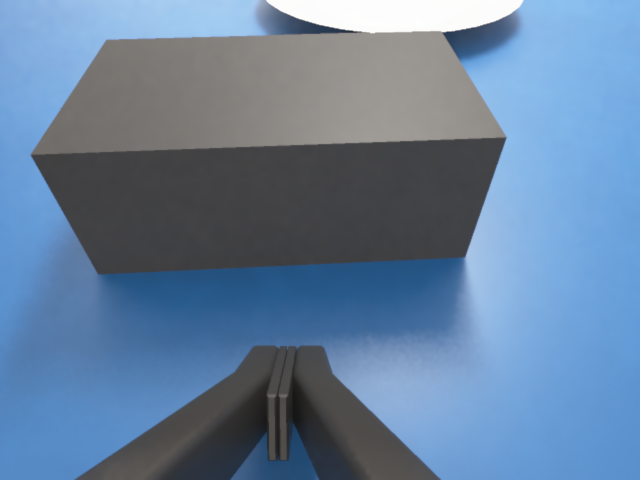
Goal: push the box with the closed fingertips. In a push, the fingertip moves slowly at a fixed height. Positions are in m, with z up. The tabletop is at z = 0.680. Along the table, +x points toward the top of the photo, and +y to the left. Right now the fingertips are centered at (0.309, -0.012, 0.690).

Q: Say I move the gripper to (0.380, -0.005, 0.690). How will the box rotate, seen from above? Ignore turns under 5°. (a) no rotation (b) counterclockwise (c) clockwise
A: a
